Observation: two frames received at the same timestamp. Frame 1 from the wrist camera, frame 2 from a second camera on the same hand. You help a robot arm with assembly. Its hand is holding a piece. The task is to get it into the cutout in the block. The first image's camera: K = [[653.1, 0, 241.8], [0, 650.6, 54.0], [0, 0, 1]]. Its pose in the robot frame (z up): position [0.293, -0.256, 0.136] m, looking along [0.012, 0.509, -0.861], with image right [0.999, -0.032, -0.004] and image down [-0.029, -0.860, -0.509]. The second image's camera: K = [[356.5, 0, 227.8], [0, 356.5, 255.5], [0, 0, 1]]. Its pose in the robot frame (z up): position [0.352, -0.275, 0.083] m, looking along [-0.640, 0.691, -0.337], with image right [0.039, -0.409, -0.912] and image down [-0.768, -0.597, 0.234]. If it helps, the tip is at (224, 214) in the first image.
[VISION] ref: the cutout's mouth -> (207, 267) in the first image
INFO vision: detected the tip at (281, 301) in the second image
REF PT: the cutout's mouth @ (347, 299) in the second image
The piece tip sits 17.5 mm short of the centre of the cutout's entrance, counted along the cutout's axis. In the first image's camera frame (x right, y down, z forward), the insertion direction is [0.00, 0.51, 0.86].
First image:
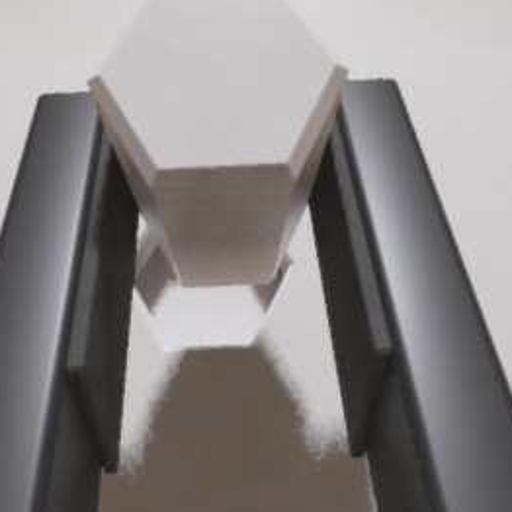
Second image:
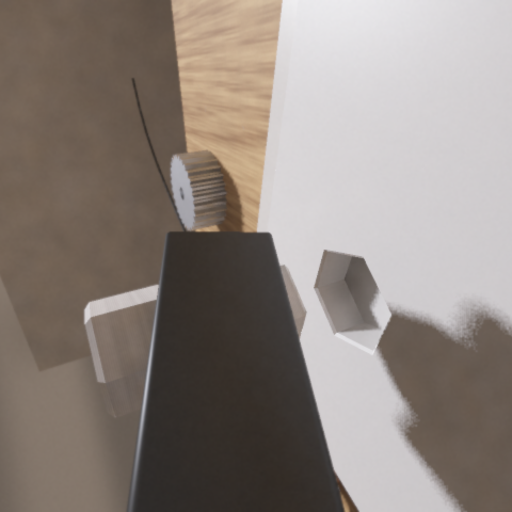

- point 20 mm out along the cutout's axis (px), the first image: (200, 233)
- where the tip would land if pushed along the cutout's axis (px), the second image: (342, 281)
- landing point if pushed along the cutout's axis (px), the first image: (227, 246)
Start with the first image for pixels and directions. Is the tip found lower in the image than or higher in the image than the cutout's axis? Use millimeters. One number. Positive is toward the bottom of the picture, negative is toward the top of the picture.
-3.4
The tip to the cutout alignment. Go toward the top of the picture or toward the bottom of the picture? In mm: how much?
down, 3.4 mm
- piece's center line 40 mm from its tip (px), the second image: (105, 356)
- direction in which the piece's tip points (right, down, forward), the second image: [0.91, -0.22, 0.35]
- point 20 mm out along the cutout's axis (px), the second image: (277, 323)
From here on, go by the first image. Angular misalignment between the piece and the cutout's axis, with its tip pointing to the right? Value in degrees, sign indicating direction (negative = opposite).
-1
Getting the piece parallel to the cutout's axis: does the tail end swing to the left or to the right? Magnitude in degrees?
left, 1 deg
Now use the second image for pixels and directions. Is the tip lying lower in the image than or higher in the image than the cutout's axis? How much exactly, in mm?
higher, 4.6 mm
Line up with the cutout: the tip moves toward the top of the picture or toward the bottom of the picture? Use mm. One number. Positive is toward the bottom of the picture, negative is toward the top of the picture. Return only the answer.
4.6
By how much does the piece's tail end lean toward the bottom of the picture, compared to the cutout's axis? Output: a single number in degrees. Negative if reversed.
0
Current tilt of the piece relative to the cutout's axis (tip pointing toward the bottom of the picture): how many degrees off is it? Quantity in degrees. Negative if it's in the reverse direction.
0
